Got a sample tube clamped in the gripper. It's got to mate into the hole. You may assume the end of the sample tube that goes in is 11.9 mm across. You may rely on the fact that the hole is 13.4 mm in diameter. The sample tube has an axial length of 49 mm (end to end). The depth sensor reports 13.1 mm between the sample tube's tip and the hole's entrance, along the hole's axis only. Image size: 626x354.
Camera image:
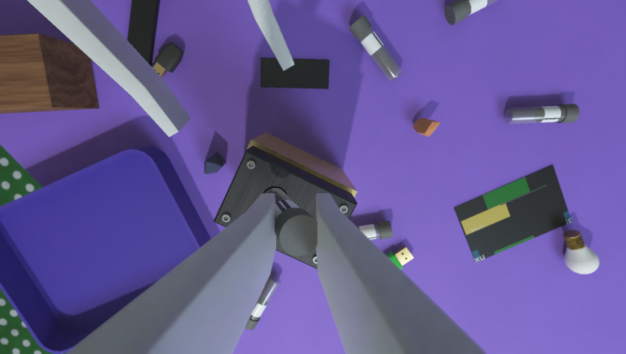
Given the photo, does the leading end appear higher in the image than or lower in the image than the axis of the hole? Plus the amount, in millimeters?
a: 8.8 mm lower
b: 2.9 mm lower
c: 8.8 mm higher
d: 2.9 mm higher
d
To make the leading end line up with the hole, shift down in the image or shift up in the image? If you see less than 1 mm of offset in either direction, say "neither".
Down
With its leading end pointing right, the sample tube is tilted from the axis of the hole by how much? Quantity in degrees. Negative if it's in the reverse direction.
-16
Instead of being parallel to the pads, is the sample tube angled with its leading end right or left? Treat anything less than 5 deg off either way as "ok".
Left
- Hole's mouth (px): (275,198)
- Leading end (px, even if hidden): (274,199)
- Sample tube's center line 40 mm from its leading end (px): (294,226)
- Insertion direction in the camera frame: [-0.01, -0.19, 0.98]
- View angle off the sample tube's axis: 18 deg
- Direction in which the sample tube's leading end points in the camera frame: [-0.28, -0.18, 0.94]
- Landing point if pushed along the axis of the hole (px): (276,193)
